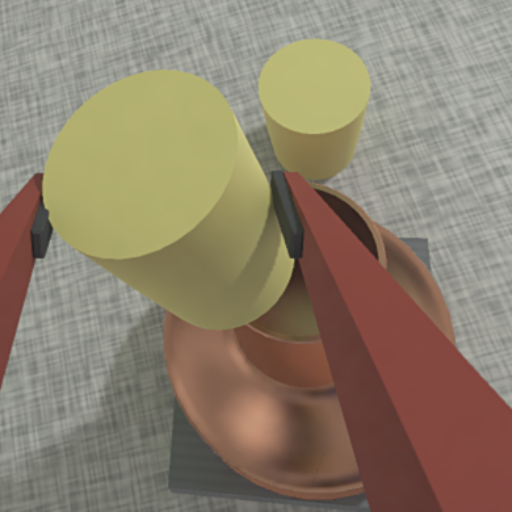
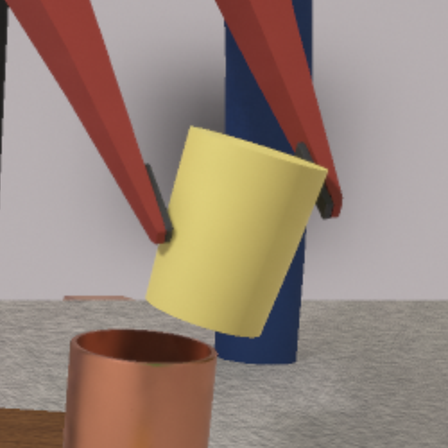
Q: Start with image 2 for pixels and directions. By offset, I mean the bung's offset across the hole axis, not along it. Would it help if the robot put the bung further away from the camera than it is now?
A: No
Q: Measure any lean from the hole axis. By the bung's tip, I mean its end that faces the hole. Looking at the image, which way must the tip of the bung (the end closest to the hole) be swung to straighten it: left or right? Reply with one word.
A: right
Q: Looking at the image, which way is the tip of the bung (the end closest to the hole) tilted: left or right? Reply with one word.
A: left
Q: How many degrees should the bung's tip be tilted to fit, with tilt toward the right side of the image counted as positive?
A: 13°
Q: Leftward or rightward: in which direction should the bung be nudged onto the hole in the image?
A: Leftward
